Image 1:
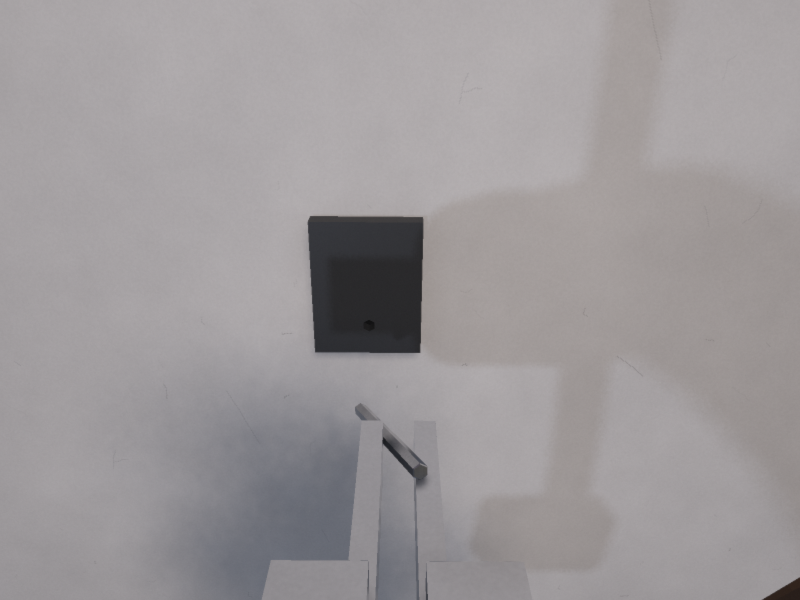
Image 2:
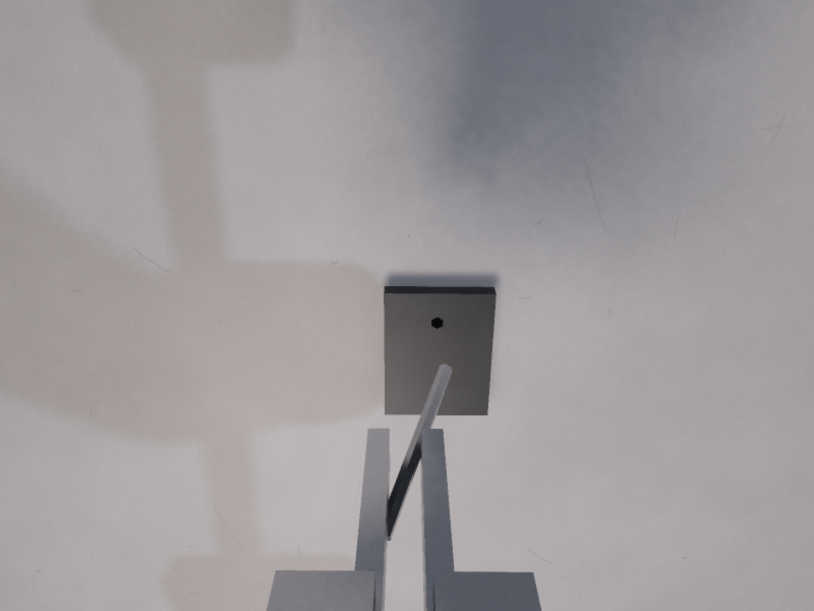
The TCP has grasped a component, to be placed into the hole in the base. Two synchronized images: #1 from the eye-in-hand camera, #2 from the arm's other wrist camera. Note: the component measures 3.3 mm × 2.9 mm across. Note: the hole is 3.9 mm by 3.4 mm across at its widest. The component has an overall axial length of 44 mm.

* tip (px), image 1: x=360, y=409
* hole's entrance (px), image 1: x=369, y=325
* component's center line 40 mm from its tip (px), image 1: x=413, y=464
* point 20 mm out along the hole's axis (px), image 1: x=365, y=360
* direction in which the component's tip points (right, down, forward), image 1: [-0.31, -0.10, 0.95]
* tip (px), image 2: x=446, y=367
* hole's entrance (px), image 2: x=437, y=323
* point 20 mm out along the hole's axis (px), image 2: x=440, y=357
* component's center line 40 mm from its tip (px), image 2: x=390, y=517
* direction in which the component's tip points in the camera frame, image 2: [0.31, -0.66, 0.68]
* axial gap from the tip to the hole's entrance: 35 mm
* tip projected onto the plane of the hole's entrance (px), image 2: x=439, y=305
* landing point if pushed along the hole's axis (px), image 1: x=367, y=342
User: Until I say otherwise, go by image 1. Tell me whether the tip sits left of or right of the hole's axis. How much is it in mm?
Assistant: 0 mm
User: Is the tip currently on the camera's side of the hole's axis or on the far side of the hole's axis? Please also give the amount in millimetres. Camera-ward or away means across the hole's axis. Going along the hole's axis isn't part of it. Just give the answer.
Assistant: far side, 6 mm
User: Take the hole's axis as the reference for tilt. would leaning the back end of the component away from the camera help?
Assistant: yes
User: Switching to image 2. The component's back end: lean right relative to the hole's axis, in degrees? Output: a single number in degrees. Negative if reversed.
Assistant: -20
